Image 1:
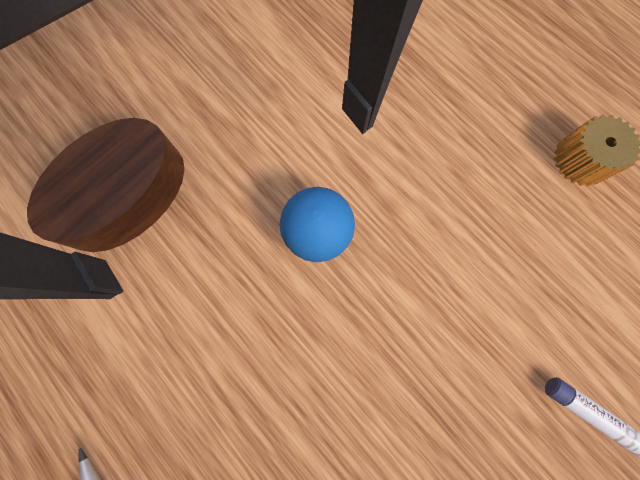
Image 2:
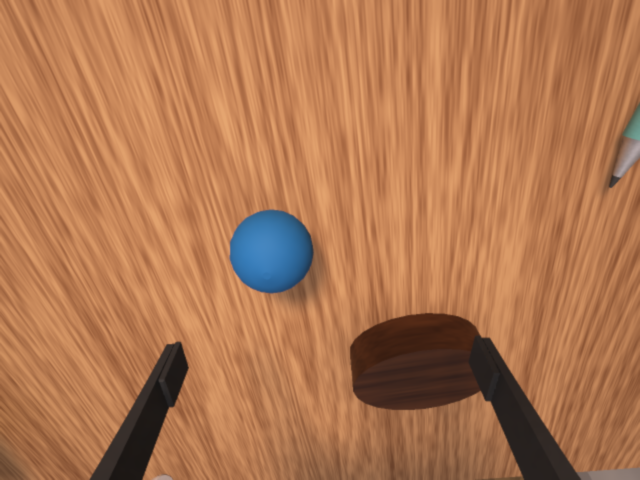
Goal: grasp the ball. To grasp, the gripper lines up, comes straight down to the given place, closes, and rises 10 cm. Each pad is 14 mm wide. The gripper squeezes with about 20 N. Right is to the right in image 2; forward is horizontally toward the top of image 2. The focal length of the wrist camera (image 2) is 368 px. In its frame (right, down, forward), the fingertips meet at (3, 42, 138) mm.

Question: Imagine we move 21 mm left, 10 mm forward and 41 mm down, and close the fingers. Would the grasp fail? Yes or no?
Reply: No

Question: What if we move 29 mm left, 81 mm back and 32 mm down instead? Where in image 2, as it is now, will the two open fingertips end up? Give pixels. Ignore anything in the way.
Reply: (178, 410) and (368, 407)
